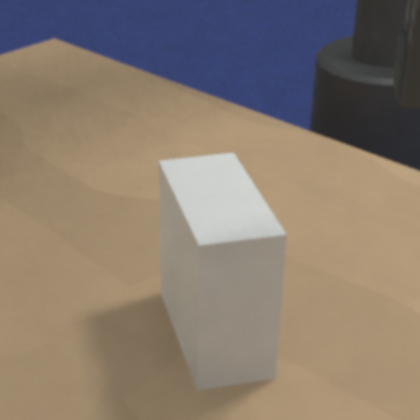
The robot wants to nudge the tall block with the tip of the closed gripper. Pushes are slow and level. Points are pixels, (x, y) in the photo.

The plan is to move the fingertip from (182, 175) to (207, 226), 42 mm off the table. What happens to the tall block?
It slides along with almost no turn.
